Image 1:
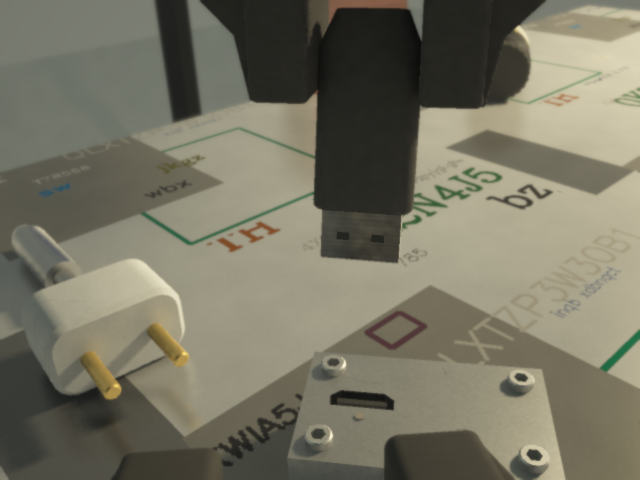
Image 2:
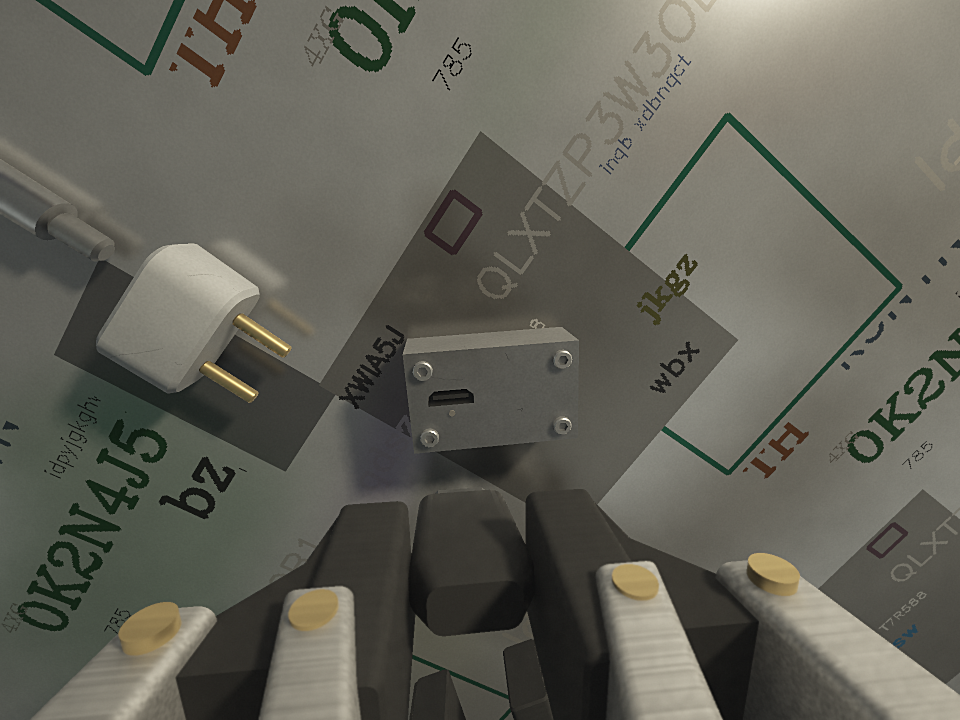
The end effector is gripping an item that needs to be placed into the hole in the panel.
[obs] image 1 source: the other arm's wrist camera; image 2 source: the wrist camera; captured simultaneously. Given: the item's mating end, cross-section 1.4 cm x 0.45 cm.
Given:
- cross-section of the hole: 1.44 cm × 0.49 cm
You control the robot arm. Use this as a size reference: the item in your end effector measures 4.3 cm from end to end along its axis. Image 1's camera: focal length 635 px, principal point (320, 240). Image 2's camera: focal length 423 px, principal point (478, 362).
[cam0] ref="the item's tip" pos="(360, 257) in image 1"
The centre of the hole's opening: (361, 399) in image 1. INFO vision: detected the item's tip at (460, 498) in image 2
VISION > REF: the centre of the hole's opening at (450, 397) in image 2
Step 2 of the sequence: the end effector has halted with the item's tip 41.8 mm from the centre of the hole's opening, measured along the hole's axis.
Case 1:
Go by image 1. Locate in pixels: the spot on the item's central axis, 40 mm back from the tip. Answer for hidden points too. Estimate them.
(372, 26)

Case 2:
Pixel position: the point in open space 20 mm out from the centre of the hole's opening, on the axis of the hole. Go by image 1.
(362, 328)

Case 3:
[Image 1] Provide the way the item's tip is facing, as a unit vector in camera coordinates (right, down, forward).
[-0.04, 0.97, 0.22]

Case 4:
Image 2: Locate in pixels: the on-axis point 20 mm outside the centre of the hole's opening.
(452, 425)

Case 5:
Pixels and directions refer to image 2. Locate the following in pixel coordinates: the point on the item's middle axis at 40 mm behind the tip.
(474, 597)

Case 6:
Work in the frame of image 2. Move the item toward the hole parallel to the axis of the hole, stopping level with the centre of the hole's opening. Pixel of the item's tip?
(454, 419)

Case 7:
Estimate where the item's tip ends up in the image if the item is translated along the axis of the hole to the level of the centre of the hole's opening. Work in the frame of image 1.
(360, 425)

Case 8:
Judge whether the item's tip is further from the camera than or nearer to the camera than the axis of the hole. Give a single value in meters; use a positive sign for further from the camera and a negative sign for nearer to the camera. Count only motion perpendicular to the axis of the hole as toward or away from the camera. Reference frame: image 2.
+0.0076

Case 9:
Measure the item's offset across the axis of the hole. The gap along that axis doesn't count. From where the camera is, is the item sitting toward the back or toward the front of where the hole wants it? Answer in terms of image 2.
back

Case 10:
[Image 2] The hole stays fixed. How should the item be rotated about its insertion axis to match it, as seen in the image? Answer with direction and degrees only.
counterclockwise 2.3 degrees

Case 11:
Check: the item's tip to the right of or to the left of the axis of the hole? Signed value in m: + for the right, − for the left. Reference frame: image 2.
+0.0005

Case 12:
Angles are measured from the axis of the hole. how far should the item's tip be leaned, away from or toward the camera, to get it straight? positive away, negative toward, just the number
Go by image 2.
-17.0°

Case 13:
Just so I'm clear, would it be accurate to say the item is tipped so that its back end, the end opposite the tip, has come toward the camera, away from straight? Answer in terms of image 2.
Yes

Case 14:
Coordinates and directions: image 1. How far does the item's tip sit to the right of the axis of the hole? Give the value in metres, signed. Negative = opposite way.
-0.0003
